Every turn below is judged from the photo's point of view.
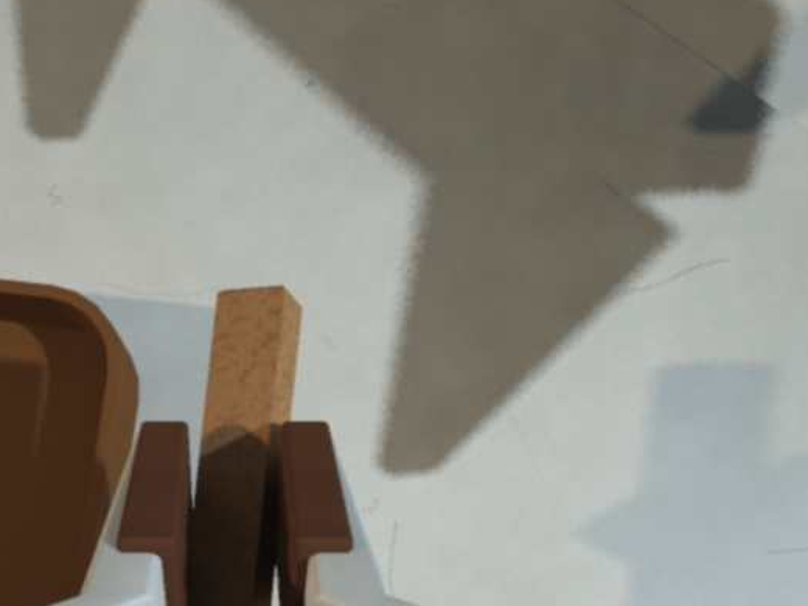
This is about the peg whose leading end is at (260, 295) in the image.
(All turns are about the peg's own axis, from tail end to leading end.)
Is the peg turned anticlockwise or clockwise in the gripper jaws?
anticlockwise
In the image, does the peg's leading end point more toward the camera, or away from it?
away
